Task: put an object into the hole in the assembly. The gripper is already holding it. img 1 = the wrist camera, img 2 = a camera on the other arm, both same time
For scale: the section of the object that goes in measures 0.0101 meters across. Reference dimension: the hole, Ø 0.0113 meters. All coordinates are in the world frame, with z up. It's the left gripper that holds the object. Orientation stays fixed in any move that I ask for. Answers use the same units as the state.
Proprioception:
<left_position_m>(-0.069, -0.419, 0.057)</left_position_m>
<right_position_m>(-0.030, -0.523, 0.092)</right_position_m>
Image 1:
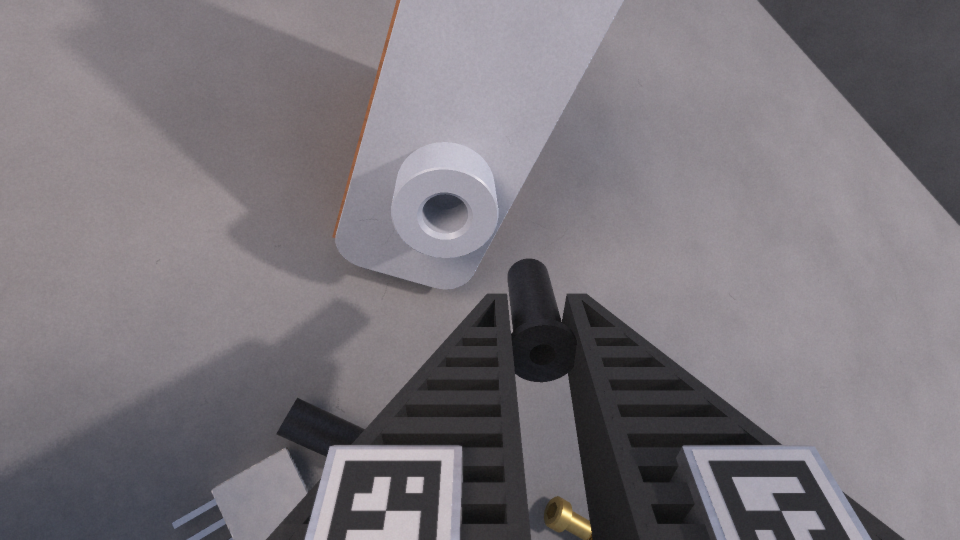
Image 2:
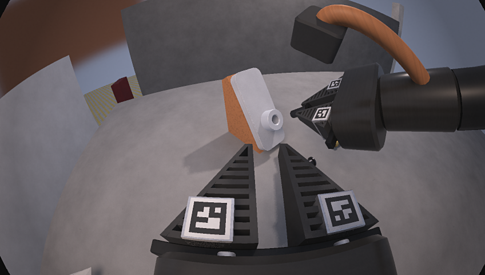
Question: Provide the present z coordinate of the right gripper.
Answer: 0.092 m
